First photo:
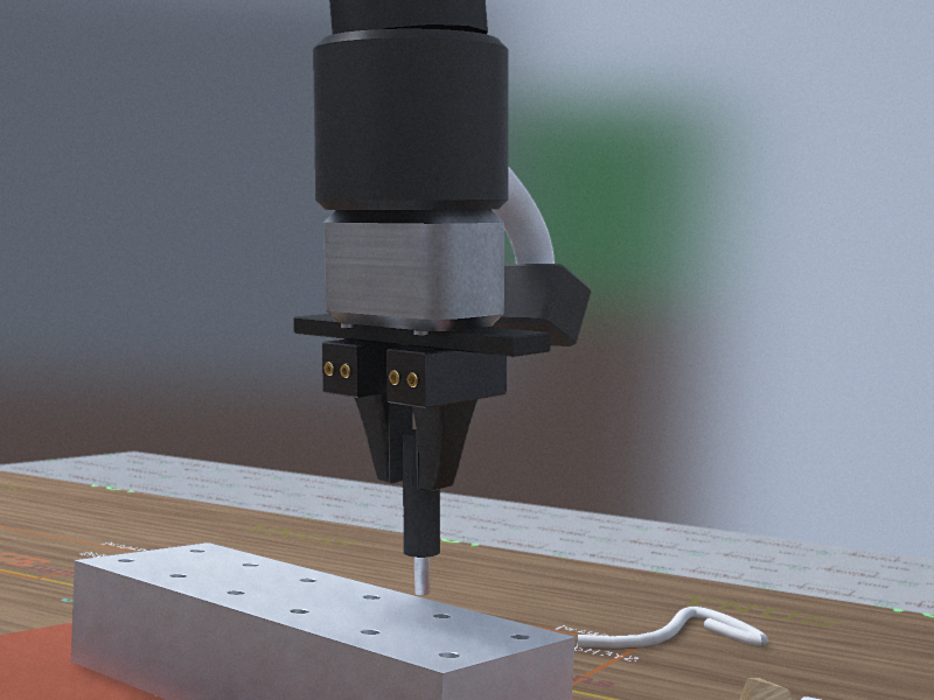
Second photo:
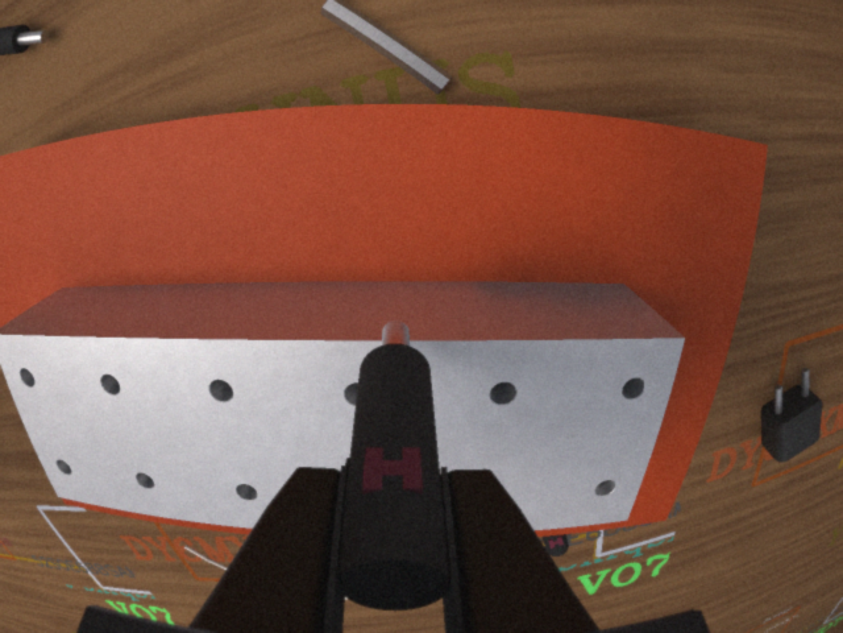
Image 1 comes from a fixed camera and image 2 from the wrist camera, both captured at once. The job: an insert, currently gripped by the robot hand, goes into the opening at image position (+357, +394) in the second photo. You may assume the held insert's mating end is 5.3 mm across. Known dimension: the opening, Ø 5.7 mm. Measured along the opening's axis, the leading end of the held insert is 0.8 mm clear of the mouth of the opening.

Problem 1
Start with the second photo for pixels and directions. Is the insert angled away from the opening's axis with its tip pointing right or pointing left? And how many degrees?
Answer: left, 1.8°

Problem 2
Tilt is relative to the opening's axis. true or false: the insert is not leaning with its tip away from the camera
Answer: true

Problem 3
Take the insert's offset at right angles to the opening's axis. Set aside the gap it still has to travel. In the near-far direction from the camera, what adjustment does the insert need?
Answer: Move it farther from the camera.

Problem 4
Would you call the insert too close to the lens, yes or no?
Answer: Yes

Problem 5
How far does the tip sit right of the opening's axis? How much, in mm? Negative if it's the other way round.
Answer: +6

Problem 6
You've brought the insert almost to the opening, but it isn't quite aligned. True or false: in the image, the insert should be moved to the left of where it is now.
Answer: True
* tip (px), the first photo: [422, 593]
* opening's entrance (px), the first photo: [371, 597]
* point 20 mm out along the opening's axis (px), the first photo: [374, 537]
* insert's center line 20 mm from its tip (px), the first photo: [421, 535]
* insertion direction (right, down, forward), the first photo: [-0.05, 1.00, 0.03]
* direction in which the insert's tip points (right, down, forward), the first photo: [0.00, 0.99, 0.12]
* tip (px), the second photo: [395, 331]
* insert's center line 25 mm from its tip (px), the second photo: [394, 414]
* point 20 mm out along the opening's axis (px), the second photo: [347, 454]
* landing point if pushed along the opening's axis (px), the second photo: [395, 330]
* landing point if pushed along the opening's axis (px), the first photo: [422, 595]
